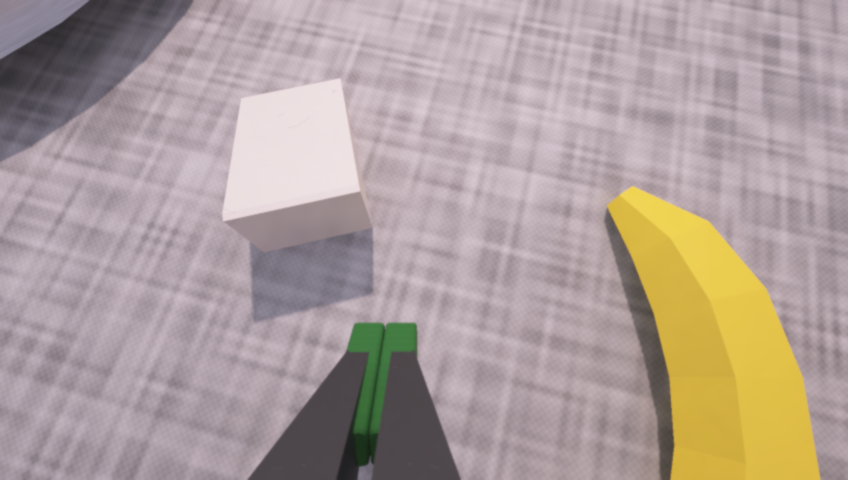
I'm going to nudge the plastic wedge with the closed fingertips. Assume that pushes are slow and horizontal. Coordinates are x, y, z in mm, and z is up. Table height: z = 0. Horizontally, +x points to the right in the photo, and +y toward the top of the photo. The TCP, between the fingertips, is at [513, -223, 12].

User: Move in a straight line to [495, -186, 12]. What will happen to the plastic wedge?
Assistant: It slides along with almost no turn.
